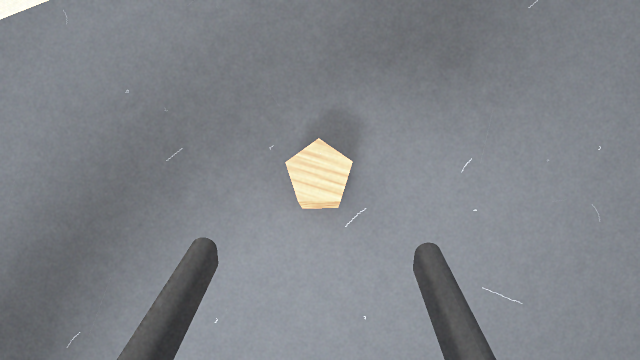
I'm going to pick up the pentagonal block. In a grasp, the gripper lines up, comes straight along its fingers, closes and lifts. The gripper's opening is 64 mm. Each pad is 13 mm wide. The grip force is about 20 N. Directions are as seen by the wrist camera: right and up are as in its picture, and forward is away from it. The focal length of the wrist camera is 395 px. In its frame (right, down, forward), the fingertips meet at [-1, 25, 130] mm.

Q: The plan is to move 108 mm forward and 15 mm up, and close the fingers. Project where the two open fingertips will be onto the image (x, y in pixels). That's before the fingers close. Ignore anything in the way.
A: [265, 195] and [371, 197]

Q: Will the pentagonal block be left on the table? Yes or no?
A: Yes
